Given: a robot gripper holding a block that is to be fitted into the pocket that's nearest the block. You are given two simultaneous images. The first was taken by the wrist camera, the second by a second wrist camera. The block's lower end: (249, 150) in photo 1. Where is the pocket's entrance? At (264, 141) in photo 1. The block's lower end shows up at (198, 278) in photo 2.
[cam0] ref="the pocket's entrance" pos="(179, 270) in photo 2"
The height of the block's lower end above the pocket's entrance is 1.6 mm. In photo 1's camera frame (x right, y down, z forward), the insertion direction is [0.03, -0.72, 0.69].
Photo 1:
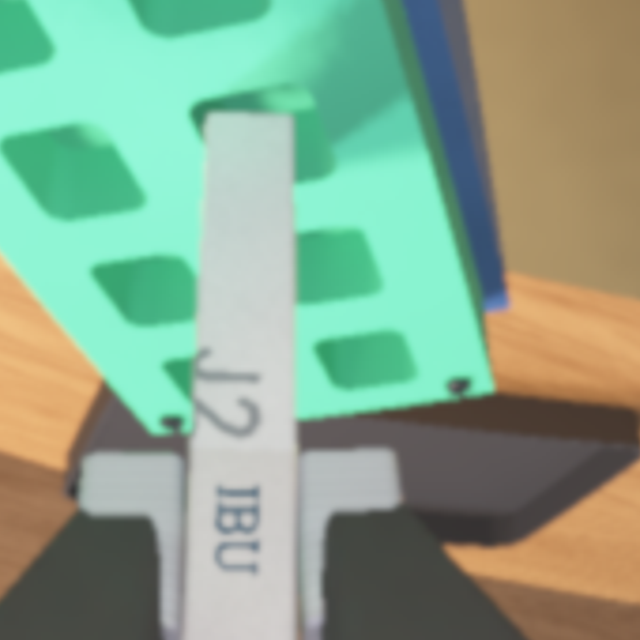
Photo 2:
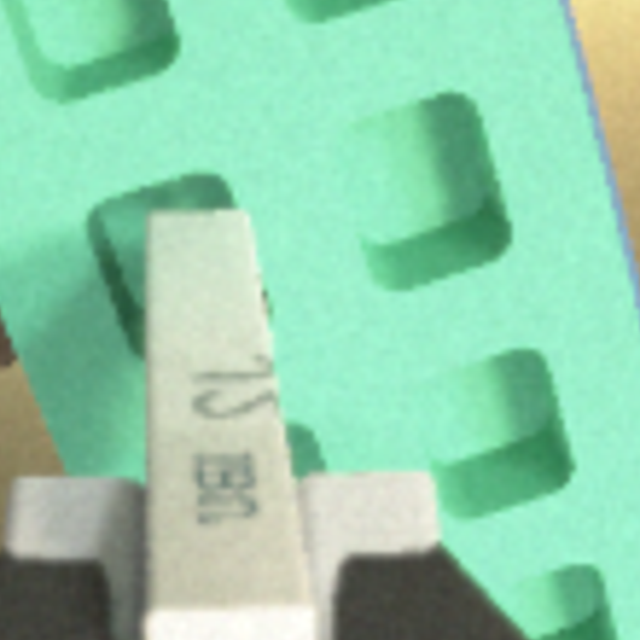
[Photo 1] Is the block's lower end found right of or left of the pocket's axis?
left
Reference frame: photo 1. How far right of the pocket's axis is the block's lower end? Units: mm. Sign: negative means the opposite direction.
-1.8
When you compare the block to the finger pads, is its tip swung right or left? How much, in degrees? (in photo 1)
right, 2°
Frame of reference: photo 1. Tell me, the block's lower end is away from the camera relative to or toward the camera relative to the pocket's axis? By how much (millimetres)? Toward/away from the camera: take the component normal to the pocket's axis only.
toward, 0.1 mm
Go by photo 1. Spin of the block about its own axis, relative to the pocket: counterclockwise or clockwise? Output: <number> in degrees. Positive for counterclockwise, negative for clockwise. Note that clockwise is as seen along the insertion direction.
-17
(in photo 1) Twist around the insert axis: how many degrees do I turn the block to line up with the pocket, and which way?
17°, counterclockwise
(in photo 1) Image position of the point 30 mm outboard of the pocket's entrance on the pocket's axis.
(263, 355)
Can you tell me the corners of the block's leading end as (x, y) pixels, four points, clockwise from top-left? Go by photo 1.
(206, 111), (293, 112), (290, 186), (209, 186)
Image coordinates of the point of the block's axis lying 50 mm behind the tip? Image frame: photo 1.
(241, 542)
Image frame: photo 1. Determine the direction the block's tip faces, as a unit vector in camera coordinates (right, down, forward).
[0.03, -0.72, 0.69]
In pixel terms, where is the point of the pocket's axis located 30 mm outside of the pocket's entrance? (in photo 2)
(186, 416)
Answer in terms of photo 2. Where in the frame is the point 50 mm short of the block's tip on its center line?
(220, 563)
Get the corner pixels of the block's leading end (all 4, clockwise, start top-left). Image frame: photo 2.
(144, 211), (249, 208), (250, 341), (148, 344)
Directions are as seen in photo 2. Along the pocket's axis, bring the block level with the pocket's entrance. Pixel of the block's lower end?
(198, 271)
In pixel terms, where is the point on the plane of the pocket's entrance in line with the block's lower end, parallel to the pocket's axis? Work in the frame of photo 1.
(250, 140)
